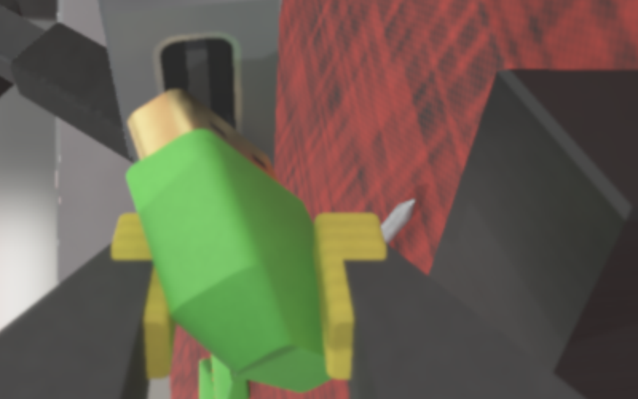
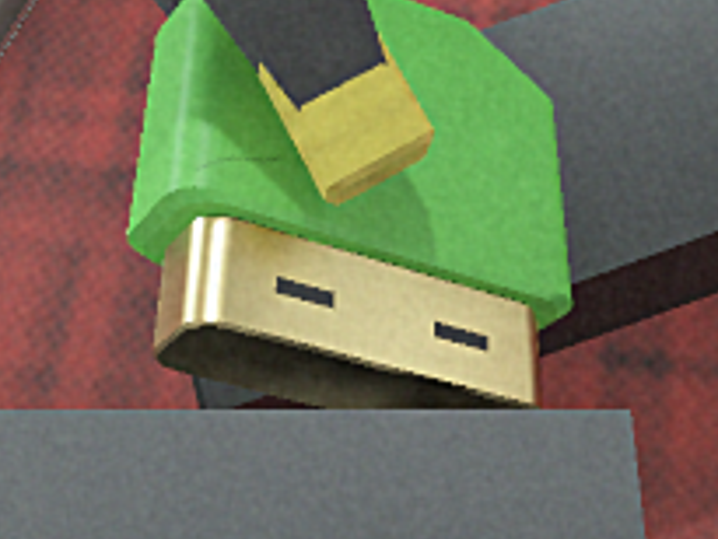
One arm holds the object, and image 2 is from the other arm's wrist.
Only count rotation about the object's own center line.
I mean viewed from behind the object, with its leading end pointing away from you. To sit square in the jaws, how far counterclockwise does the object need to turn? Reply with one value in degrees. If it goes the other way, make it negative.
-27
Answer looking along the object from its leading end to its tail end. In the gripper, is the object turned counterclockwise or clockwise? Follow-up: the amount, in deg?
27° clockwise
